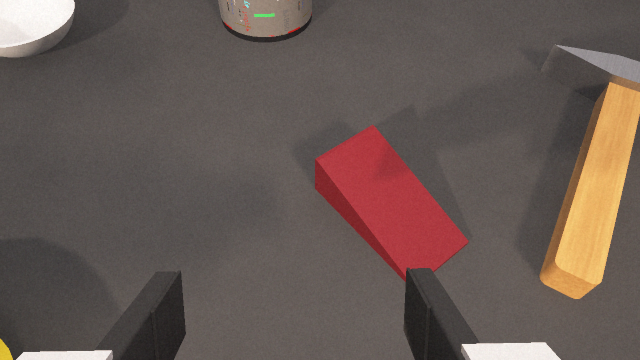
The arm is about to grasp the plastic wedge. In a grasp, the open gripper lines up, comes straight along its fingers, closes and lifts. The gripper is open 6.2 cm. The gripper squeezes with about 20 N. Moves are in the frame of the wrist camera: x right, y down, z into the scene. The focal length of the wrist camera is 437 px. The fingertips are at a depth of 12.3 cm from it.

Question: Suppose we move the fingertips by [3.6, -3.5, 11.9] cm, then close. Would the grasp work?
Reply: No.
